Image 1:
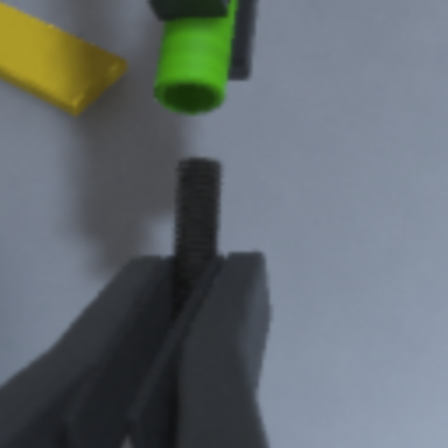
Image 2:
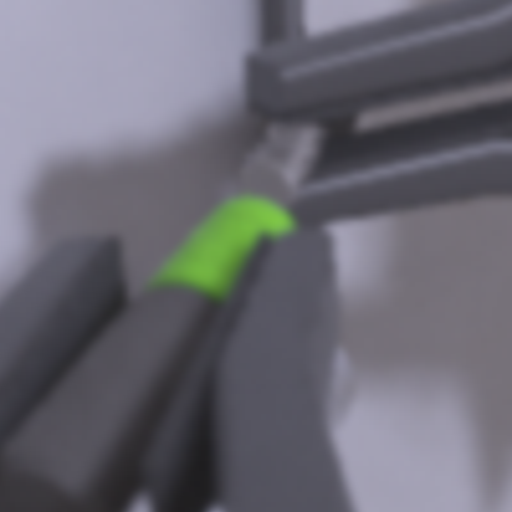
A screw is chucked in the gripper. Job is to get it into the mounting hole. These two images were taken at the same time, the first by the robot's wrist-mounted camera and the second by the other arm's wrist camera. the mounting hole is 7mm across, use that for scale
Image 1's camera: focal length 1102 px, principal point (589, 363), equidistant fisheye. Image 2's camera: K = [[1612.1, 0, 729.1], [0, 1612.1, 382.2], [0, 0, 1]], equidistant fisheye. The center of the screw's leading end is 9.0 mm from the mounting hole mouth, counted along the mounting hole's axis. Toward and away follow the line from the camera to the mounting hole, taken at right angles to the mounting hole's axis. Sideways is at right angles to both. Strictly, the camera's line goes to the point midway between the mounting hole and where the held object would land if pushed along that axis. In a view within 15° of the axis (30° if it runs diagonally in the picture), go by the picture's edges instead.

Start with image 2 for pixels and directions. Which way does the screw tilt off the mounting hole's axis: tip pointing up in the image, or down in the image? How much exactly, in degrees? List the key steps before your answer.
Tip at (264, 191)
20 mm back along its center line: (298, 129)
If it were straight, that would be at (317, 131)
The difference has a component of 2.5 px up in the image
At about 9.0 px/mm, that's 2.5 / 9.0 = 0.3 mm
Its back end leans asin(0.3 / 20) = 1° that way, so its tip points down in the image
So: down, 1°
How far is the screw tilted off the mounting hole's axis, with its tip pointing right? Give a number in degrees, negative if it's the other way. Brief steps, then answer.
Tip at (264, 191)
20 mm back along its center line: (298, 129)
If it were straight, that would be at (317, 131)
The difference has a component of 18.6 px left
At about 8.93 px/mm, that's 18.6 / 8.93 = 2.1 mm
Its back end leans asin(2.1 / 20) = 6° that way, so its tip points right
So: +6
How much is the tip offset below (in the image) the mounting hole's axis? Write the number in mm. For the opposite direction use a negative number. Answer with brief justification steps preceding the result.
Tip at (264, 191), mounting hole at (251, 246)
Gap along the axis ≈ 9.0 mm
Pushed straight in, it lands at (236, 223)
Its miss has a component of 22.6 px up in the image
Scale that way ≈ 10.45 px/mm
Offset = 22.6 / 10.45 = 2.2 mm
So: -2.2
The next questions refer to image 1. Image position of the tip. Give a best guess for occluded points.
(200, 163)
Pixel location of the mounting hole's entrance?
(188, 98)
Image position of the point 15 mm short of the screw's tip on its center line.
(194, 278)
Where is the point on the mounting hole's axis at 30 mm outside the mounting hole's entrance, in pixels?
(167, 317)
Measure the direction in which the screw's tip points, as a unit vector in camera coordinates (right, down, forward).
[-0.05, -0.98, 0.19]
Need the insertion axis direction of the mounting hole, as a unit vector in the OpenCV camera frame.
[-0.05, -0.95, 0.30]
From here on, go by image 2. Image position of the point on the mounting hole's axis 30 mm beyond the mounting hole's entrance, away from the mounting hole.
(332, 147)
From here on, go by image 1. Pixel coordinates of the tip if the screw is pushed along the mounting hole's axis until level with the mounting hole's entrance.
(206, 102)
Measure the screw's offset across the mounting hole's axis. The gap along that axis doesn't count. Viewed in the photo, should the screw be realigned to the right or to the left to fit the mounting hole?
Left
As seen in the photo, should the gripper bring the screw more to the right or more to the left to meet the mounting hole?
It should bring it more to the left.
